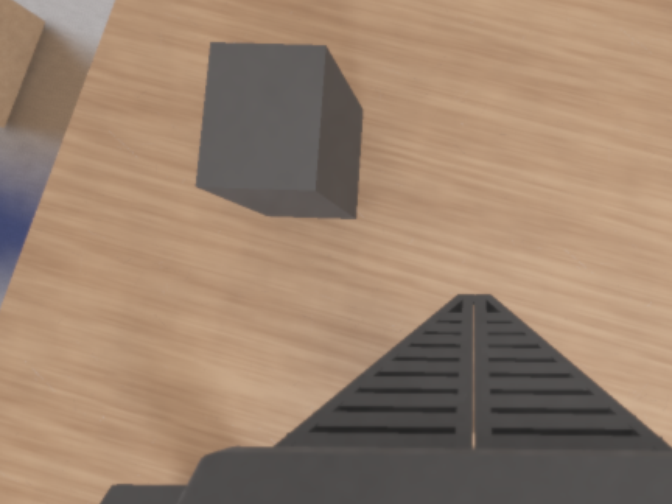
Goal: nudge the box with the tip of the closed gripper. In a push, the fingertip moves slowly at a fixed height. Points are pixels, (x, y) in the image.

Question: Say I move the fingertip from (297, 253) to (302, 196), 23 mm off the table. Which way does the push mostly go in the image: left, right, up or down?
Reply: up

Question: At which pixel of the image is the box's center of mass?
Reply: (292, 142)

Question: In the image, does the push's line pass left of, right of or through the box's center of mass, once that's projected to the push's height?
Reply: Through it

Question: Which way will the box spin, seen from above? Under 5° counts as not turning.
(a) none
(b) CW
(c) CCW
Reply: a
